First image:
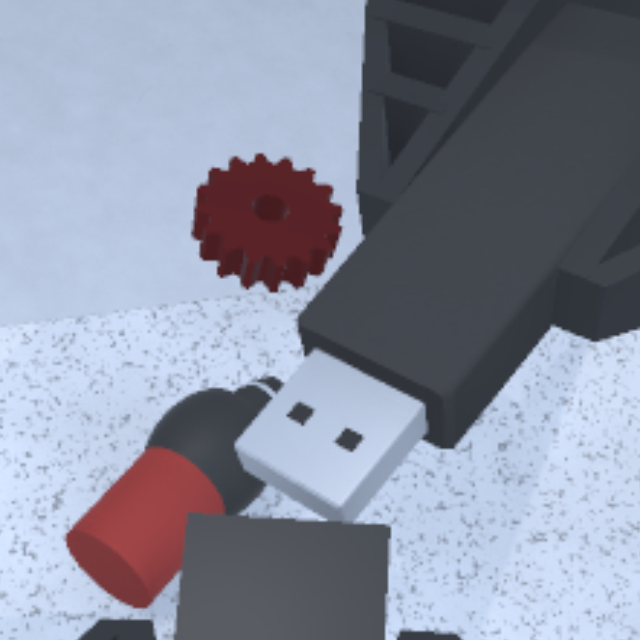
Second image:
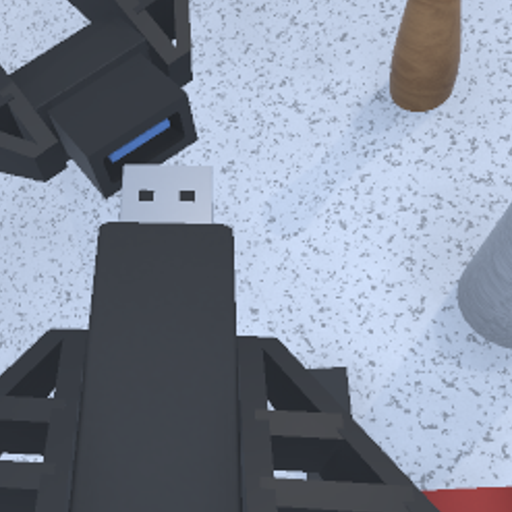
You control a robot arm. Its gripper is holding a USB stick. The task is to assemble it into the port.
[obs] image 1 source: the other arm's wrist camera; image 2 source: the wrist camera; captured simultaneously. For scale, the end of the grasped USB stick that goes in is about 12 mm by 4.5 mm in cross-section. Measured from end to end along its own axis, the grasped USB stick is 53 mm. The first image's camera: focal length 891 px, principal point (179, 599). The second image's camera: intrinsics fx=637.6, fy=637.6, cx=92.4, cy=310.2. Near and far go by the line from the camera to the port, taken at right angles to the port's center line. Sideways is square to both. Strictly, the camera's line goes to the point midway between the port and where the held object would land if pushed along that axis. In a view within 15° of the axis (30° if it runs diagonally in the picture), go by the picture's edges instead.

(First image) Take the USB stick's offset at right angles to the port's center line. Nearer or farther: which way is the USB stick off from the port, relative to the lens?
Farther
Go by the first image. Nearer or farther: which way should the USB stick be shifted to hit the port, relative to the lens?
Nearer
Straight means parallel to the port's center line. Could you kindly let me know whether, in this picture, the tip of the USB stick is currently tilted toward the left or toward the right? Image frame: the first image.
The tip is tilted toward the left.
